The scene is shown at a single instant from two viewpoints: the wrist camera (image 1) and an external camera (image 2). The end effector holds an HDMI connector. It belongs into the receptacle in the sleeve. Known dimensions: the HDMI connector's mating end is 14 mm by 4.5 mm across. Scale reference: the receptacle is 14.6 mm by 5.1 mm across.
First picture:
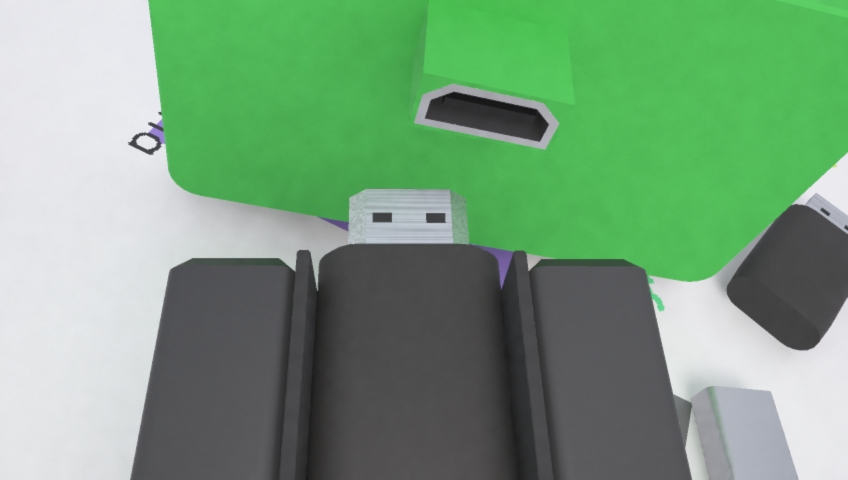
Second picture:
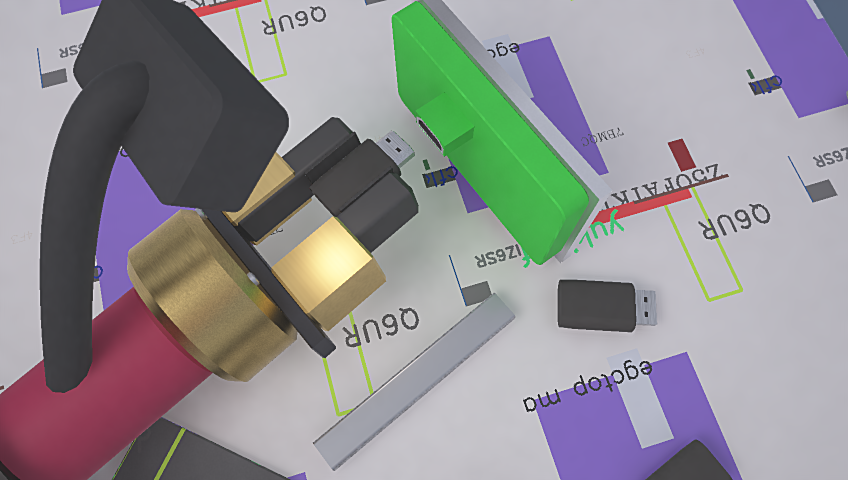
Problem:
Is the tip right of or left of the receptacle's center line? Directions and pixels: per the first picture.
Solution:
left
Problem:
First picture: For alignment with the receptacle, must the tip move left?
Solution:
no
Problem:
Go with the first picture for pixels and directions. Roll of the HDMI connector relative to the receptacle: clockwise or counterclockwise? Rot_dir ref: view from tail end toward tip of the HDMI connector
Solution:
counterclockwise
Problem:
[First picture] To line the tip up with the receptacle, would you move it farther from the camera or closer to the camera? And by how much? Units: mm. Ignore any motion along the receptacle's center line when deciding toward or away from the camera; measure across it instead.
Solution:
closer, 7.1 mm
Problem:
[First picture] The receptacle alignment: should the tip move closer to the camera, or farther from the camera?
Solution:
closer
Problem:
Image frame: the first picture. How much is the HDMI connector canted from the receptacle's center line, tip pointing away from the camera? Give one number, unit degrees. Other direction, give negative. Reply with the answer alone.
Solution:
-4
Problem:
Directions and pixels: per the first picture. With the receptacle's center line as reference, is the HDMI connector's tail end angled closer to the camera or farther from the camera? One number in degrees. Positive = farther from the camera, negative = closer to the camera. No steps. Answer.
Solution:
4
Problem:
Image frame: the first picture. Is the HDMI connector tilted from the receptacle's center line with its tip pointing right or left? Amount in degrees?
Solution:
left, 5°
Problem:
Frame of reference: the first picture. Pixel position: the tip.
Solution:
[407, 198]
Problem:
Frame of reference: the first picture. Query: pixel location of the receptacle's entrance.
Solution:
[489, 115]
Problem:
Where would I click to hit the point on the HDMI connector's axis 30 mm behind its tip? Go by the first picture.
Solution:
[412, 449]
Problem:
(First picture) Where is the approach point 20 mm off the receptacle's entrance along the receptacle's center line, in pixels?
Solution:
[489, 254]
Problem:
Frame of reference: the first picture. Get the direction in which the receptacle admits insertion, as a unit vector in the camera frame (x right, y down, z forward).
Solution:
[0.05, -0.81, 0.58]
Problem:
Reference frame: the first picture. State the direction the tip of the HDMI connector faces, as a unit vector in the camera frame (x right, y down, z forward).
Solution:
[-0.03, -0.86, 0.52]
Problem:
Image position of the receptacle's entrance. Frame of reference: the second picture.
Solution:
[429, 133]
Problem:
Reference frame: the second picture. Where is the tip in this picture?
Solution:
[402, 141]
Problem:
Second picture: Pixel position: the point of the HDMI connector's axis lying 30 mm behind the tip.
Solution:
[342, 190]
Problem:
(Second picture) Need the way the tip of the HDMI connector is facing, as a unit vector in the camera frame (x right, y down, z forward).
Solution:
[0.75, -0.65, 0.15]
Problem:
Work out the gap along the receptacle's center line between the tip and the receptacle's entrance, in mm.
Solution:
7.4 mm
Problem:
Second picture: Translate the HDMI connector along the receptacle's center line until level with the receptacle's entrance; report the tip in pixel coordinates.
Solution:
[418, 131]
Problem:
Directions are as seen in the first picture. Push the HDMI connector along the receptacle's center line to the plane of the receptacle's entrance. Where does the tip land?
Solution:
[411, 153]
